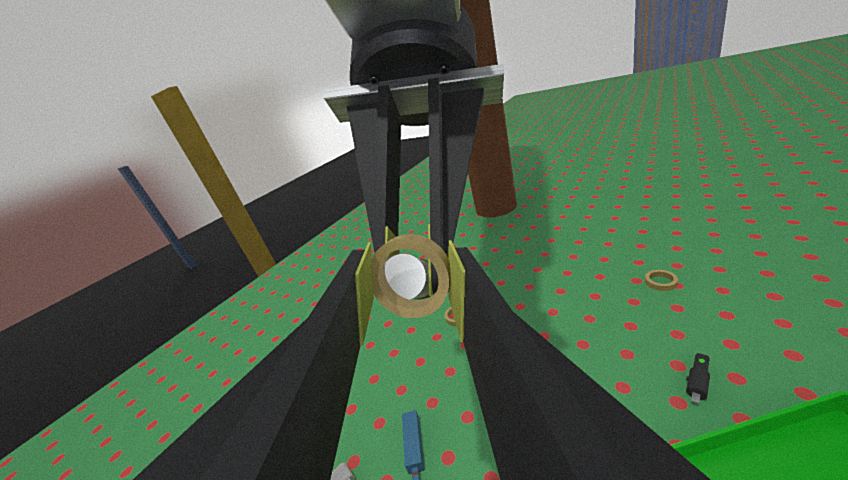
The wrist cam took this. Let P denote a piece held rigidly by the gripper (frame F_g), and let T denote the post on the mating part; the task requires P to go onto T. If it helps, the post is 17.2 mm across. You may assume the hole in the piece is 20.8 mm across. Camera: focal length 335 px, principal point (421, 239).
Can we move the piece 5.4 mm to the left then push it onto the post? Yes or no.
No. Tilt the piece's back end 5 deg to the right and 22 deg toward the top of the picture, pivoting on its leading end. Then make that move, and push it straight on.
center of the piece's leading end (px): (413, 272)
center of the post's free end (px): (402, 276)
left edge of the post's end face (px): (380, 277)
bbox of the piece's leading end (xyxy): [375, 234, 452, 309]
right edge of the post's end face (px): (425, 276)
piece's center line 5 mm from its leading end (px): (408, 277)
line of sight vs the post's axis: 14 deg
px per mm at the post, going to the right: 2.6
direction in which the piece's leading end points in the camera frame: [0.25, -0.24, 0.94]
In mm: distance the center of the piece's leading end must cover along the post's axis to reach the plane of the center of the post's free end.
Hard to tell when looking along the axis: roughly 0 to 12 mm. A look from the side would help.
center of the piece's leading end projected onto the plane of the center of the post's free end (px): (417, 273)
